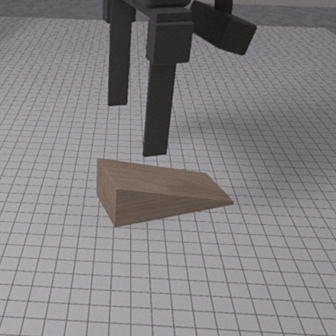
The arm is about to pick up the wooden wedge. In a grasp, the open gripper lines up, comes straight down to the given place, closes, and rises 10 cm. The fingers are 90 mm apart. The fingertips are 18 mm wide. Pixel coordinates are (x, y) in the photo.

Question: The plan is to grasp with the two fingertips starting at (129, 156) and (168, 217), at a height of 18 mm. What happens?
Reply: It's held firmly, and lifts cleanly.
